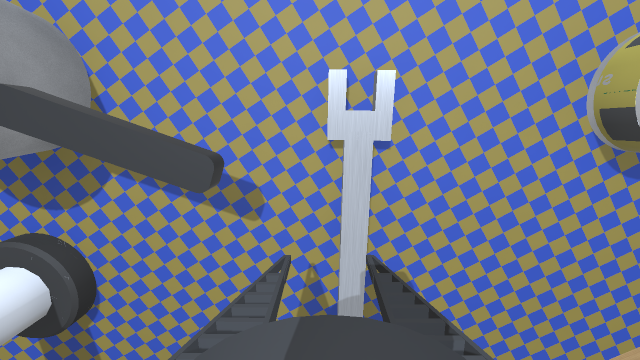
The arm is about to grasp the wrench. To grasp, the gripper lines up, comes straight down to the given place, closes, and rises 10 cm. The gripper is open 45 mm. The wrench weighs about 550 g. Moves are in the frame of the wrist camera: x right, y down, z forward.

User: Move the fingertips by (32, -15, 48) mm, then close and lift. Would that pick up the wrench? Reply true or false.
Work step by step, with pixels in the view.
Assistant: Open fingertips: (338, 221) and (395, 220)
Their height above the table: 7 mm
Way in: clear.
The fingers overlap it by 6 mm from their tips.
Width at the pads: 20 mm
Once gripped, the pads press on it head-on.
Weight: about 550 g
Center of mass: (354, 222), 1 mm horizontally from the middle of where it's gripped
The pads can hold that.
Answer: true

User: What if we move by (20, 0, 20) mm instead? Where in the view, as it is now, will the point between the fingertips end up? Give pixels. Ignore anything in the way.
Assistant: (356, 249)
